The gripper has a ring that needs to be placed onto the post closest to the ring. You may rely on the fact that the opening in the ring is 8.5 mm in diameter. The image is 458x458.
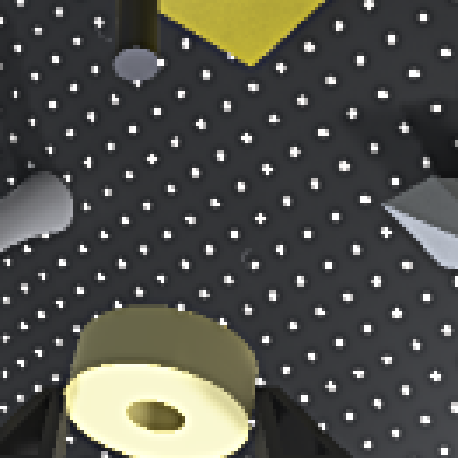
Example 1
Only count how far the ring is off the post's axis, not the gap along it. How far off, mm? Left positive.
-5.3 mm
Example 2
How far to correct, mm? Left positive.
5.3 mm
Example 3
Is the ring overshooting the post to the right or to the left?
right
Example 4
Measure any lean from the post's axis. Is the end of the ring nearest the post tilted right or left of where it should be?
right
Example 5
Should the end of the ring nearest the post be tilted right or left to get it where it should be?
left
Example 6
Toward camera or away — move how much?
4.9 mm toward the camera.
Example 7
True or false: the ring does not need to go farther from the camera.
True
